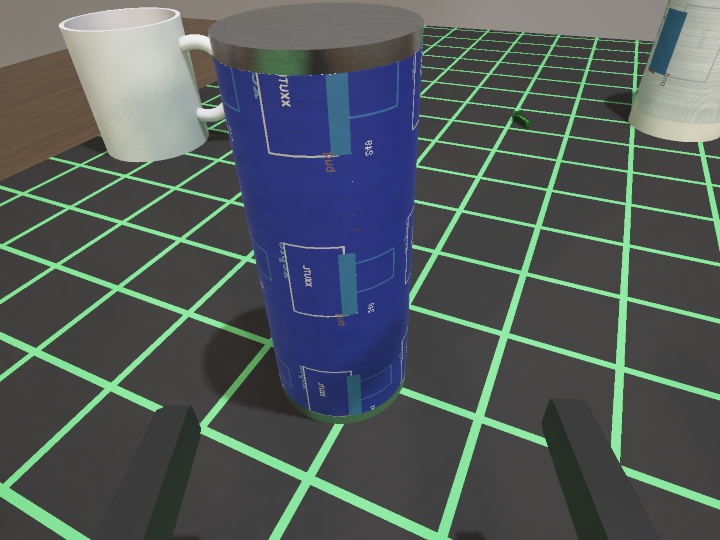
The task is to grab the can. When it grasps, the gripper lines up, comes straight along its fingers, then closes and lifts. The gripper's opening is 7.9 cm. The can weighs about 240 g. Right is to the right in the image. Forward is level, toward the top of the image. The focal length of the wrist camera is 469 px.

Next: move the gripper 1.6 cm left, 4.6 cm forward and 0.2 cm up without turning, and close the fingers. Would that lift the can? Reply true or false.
false

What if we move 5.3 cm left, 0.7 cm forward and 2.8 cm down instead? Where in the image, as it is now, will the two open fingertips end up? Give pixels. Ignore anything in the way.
(37, 456) and (321, 452)

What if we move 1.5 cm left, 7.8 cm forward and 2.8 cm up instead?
(195, 154) and (442, 148)
